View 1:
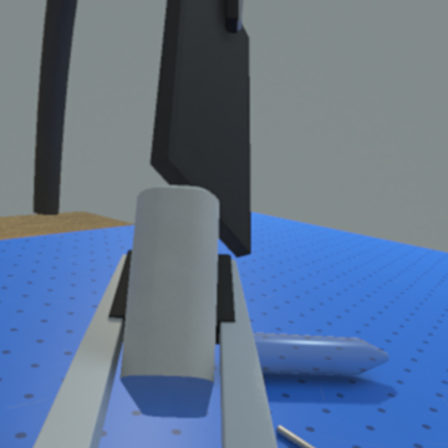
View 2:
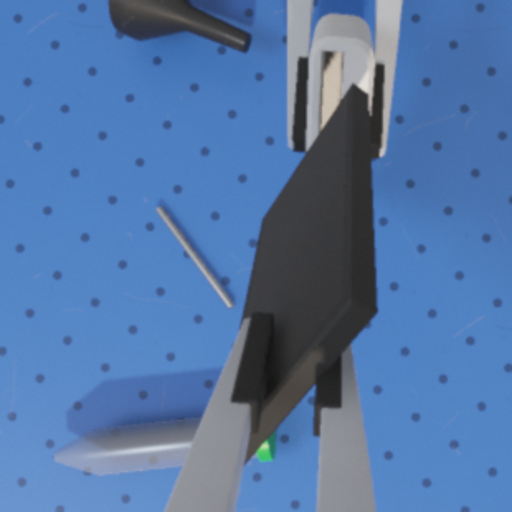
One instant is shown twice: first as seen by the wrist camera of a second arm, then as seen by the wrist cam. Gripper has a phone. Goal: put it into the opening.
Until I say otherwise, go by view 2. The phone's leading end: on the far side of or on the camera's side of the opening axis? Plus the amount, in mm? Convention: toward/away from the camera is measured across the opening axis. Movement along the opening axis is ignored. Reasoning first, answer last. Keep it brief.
View 2: tip at (312, 159), opening at (328, 143)
View 1: tip at (207, 216), opening at (189, 242)
Let g be the gap along the axis, d the offset away from view 2's camera, and s the offset to the right in view 2
s ≈ -5.7 mm
In view 2 it looks 6.6 mm out along the axis: 0.29 g + 0.96 d + 0.03 s = 6.6
In view 1 it looks 9.8 mm out along the axis: 0.9 g - 0.44 d - 0.04 s = 9.8
Solving: g = 12.3 mm, d = 3.3 mm
Answer: Far side, 3.3 mm

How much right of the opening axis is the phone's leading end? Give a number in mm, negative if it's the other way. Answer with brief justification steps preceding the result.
Tip at (312, 159), opening at (328, 143)
Gap along the axis ≈ 12.4 mm
Pushed straight in, it lands at (313, 149)
Its miss has a component of 14.1 px left
Scale that way ≈ 2.47 px/mm
Offset = 14.1 / 2.47 = 5.7 mm
Answer: -5.7

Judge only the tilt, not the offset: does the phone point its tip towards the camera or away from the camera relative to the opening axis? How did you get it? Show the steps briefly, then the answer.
Tip at (312, 159)
50 mm back along its center line: (305, 221)
If it were straight, that would be at (305, 207)
The difference has a component of 14.0 px away from the camera
At about 2.83 px/mm, that's 14.0 / 2.83 = 4.9 mm
Its tail end leans asin(4.9 / 50) = 6° that way, so its tip points towards the camera
Answer: Towards

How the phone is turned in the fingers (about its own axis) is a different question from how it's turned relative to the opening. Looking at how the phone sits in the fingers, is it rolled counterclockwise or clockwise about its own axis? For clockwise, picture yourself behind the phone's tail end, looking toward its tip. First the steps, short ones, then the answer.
Across its tip, its midline runs from (306, 155) to (318, 163)
Square in the fingers, that would run from (305, 158) to (319, 160)
So it's rolled about 30° clockwise
Answer: Clockwise

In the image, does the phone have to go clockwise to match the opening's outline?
No.

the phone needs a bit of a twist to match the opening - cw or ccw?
ccw
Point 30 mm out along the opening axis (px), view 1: (193, 171)
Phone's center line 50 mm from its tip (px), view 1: (210, 118)
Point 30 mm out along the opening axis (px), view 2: (326, 168)
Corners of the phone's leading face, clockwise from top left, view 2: (353, 85), (365, 93), (276, 224), (265, 217)
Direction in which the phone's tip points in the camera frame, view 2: [-0.02, -0.67, 0.74]
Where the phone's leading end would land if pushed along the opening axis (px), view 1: (205, 246)
